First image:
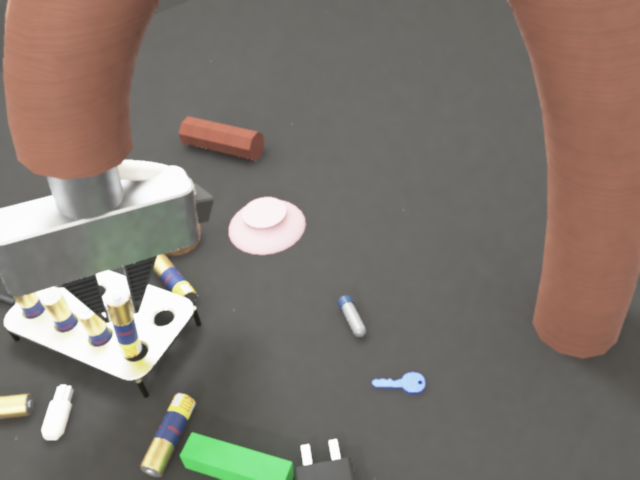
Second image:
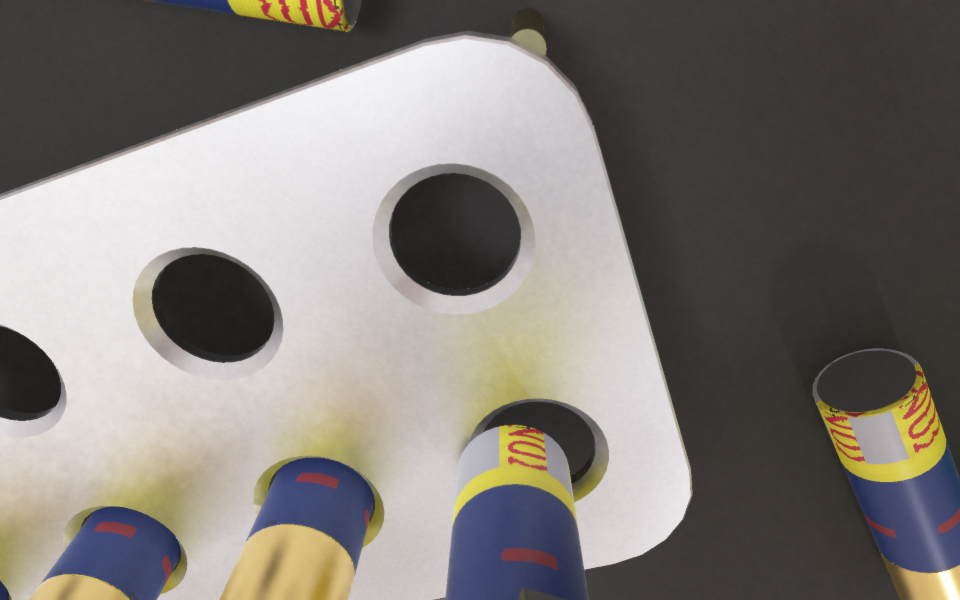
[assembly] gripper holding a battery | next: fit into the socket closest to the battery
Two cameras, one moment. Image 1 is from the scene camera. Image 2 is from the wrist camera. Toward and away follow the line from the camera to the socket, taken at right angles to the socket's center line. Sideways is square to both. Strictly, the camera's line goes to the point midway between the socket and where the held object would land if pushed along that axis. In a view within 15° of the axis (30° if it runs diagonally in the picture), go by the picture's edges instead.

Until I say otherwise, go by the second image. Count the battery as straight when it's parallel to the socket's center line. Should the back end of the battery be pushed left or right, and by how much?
Left, 2°
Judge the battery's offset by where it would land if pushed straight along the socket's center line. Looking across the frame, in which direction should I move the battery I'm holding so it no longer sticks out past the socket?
To the right.
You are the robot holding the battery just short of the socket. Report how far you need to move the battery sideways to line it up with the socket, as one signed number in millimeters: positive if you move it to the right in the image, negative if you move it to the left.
+4 mm
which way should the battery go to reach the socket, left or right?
right
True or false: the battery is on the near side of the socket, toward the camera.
False
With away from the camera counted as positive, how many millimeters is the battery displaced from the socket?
2 mm
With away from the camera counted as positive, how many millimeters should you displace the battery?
-2 mm
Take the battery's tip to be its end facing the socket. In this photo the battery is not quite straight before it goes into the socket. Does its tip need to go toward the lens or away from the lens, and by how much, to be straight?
Toward the lens, 7°
